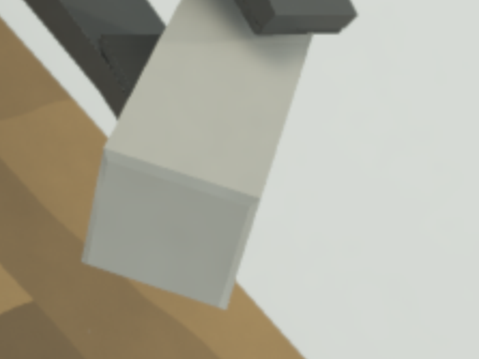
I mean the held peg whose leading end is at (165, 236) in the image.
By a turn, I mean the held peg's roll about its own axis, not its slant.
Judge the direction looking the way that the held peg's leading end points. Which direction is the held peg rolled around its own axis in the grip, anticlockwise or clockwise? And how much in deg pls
clockwise, 24°
